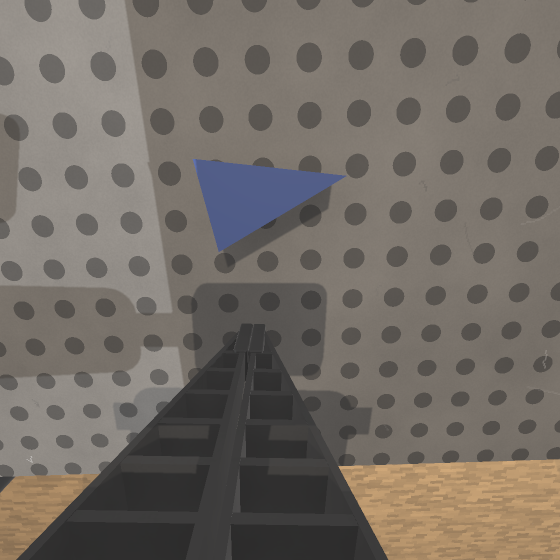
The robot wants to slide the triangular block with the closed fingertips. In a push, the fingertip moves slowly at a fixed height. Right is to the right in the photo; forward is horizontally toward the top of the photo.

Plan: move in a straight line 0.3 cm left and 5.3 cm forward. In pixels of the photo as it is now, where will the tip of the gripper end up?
(241, 212)

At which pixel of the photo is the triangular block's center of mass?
(255, 196)

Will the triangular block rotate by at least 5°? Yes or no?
Yes
